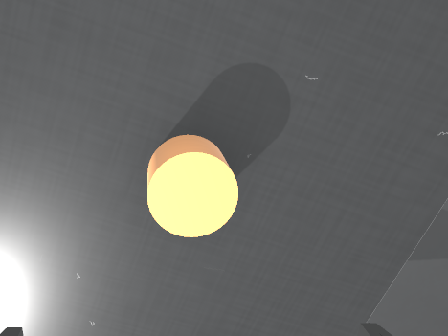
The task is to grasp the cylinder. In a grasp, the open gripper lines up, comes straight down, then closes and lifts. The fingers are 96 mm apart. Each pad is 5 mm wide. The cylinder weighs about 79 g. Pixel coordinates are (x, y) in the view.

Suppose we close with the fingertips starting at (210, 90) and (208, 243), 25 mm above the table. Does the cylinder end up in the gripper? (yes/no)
yes
